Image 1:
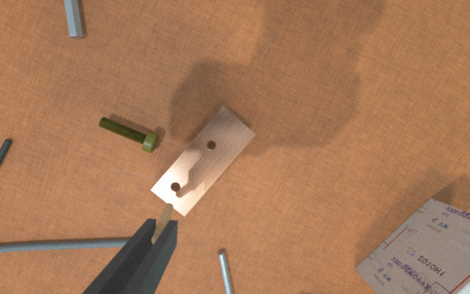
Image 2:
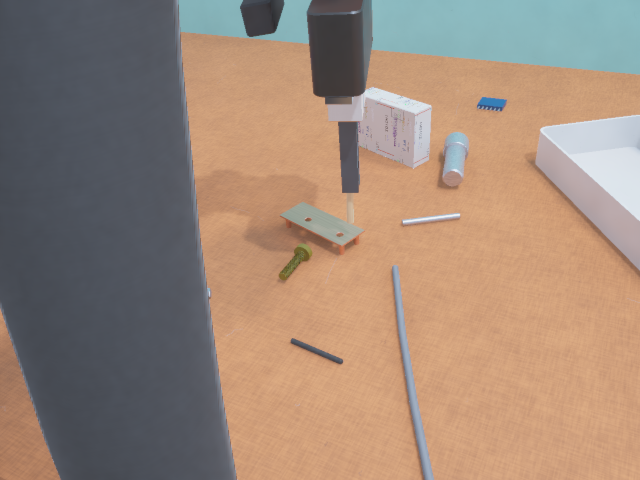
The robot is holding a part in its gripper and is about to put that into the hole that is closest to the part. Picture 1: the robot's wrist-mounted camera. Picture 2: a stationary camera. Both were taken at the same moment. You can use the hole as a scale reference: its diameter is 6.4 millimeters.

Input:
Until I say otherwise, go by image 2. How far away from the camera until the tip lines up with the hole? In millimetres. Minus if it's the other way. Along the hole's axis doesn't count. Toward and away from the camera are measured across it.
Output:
2

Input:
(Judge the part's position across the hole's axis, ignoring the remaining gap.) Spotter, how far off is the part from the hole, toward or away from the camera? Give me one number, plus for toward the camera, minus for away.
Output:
+2 mm

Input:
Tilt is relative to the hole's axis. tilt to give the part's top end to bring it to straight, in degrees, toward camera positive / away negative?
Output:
+5°
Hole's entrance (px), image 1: x=175, y=186
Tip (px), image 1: x=169, y=207
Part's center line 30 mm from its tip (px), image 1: x=162, y=227
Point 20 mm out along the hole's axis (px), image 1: x=169, y=195
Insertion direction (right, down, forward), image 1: [-0.05, -0.12, 0.99]
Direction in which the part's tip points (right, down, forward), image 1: [-0.14, -0.13, 0.98]
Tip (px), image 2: x=350, y=222
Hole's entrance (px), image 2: x=339, y=234
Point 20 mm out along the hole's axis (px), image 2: x=338, y=215
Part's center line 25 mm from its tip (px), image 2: x=349, y=195
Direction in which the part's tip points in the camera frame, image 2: [0.04, 0.87, 0.50]
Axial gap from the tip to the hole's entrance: 14 mm
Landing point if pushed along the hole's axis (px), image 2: x=350, y=235
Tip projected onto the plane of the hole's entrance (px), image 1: x=173, y=200

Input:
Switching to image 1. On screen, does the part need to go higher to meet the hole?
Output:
Yes

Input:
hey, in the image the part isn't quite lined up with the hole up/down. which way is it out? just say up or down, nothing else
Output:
down
